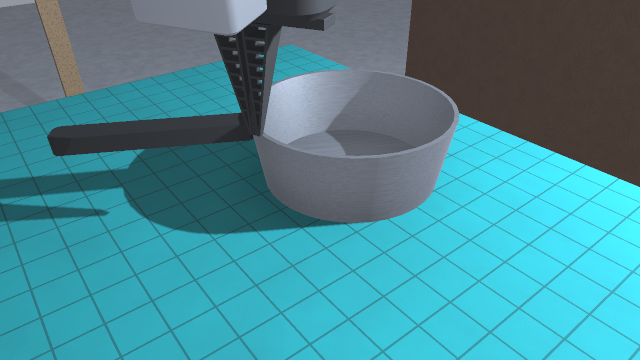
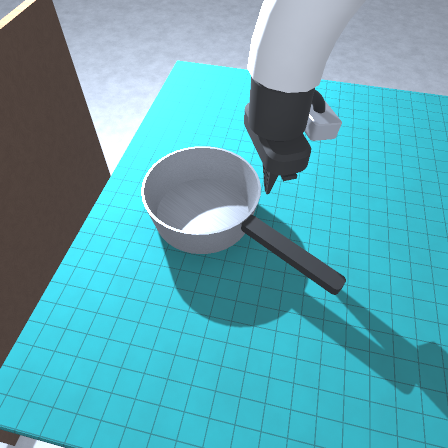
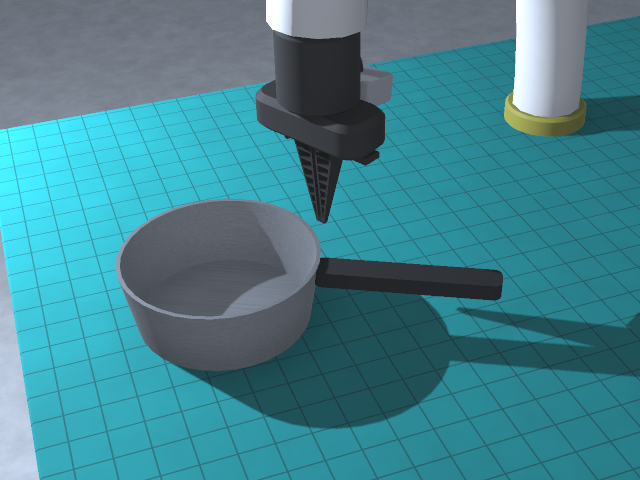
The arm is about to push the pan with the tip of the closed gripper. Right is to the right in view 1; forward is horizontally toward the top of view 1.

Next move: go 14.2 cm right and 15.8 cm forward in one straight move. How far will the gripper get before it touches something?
All the way
